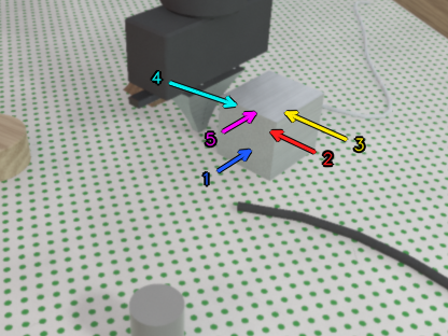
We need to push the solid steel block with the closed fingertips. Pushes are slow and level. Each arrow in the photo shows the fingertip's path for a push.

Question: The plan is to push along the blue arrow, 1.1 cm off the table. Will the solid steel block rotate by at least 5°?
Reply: No.

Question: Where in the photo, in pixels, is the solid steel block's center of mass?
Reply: (269, 123)

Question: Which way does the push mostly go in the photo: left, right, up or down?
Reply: right

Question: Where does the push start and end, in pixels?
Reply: From (218, 170) to (249, 151)
